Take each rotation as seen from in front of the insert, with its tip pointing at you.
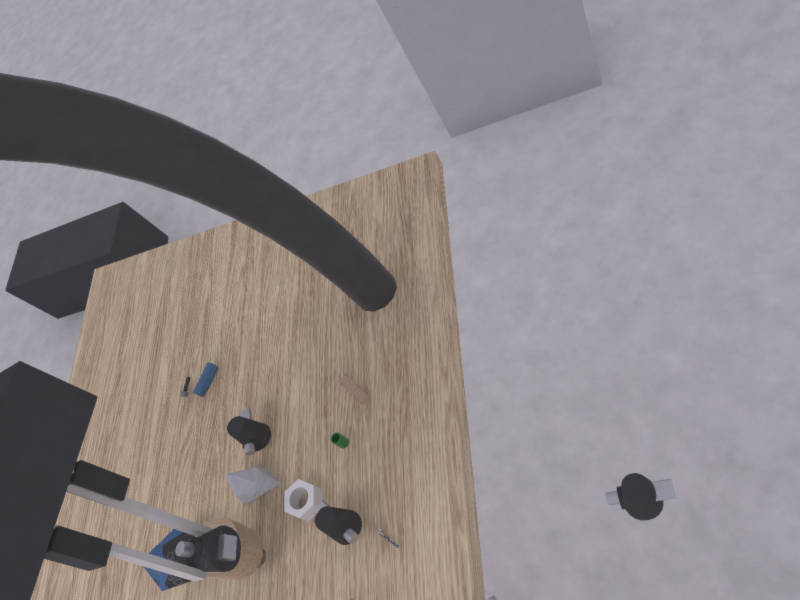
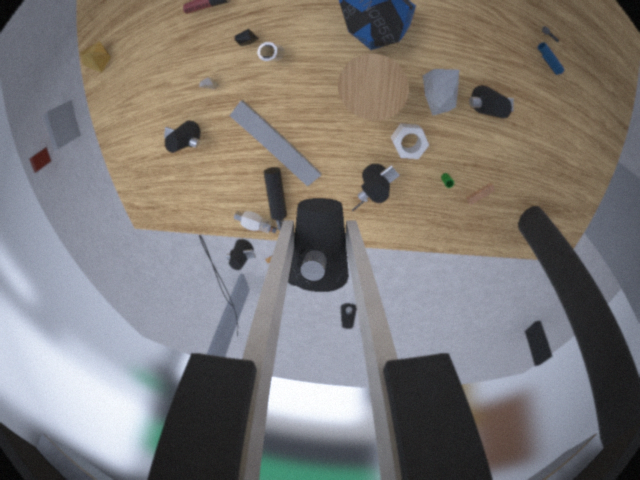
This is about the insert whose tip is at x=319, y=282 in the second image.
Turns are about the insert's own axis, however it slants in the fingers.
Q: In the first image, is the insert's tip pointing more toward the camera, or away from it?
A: Toward

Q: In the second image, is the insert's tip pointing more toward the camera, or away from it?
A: Away

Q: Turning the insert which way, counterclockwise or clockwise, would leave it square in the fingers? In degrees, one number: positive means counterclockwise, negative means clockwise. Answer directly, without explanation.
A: -8
